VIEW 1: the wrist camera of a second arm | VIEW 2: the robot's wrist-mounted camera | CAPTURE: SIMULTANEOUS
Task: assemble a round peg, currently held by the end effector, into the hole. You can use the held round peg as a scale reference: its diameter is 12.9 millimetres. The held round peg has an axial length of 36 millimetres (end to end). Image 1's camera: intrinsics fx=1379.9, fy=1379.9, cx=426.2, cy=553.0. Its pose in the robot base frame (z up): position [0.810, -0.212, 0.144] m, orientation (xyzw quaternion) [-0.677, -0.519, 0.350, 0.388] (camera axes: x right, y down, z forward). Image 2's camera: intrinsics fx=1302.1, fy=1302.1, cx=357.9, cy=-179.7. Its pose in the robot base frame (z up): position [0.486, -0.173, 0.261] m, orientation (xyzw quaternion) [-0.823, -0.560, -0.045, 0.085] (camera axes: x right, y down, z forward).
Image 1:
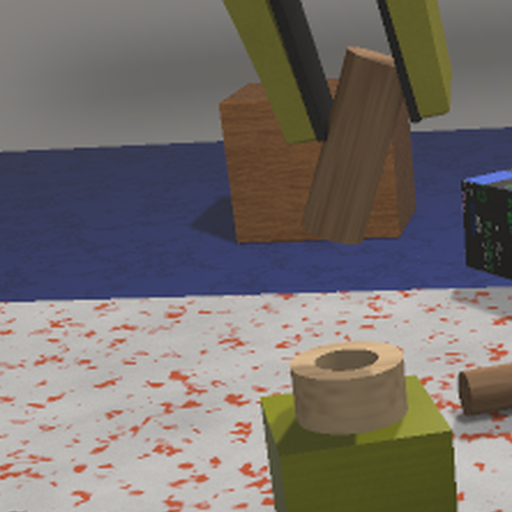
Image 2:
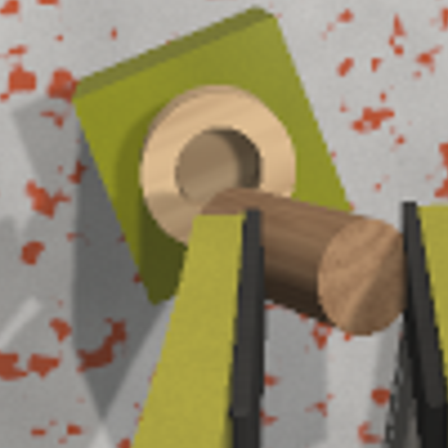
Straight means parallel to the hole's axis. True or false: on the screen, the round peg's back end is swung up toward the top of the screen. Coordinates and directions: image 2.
True
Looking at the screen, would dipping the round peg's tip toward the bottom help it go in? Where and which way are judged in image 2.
No
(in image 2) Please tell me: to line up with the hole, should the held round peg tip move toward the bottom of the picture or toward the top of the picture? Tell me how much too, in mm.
3.7 mm up
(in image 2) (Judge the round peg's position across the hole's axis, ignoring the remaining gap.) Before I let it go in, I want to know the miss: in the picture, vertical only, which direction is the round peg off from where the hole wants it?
Down
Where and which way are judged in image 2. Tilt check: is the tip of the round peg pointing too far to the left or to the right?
left
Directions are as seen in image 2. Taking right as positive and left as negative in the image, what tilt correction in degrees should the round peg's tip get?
20.6°
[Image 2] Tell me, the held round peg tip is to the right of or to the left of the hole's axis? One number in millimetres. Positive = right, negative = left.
0.6
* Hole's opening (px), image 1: (346, 359)
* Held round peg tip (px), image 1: (331, 232)
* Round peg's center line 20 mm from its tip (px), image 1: (358, 136)
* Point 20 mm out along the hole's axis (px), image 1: (337, 269)
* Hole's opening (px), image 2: (219, 171)
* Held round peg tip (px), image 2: (236, 235)
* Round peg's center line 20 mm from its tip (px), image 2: (304, 256)
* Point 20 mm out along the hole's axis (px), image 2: (228, 195)
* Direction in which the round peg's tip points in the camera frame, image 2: [-0.50, 0.14, 0.85]
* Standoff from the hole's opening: 28.6 mm
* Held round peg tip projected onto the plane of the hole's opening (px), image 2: (222, 195)
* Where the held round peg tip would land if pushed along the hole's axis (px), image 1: (345, 365)
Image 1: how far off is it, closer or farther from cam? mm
closer, 3.8 mm
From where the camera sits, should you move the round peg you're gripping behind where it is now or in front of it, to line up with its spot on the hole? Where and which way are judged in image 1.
Behind
